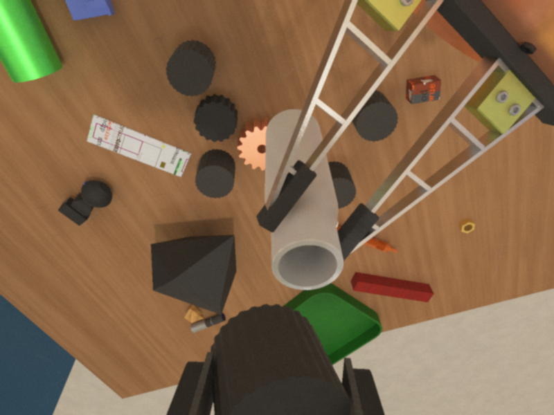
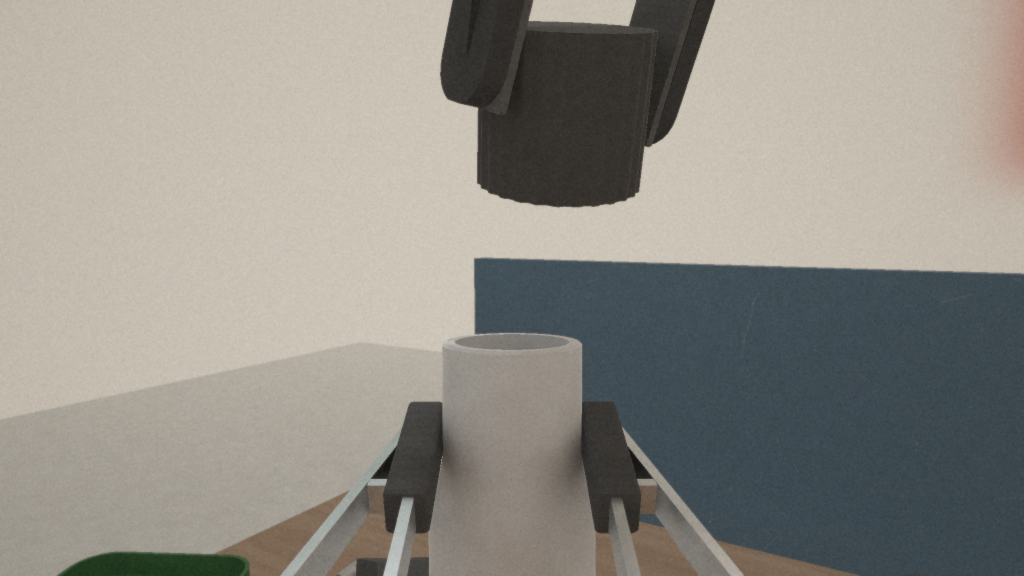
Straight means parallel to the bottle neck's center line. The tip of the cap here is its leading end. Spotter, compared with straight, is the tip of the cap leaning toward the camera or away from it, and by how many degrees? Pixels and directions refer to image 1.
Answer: Away from the camera, 18°

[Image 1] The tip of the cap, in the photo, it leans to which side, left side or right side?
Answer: left

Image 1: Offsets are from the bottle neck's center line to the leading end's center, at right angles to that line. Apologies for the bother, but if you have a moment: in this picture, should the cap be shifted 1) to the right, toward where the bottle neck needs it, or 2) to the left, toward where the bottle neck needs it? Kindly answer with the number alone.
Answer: 1

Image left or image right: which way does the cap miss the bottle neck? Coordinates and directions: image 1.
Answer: Image left

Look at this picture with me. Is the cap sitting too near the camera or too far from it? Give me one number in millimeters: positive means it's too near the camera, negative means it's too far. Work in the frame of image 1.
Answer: -3.8 mm
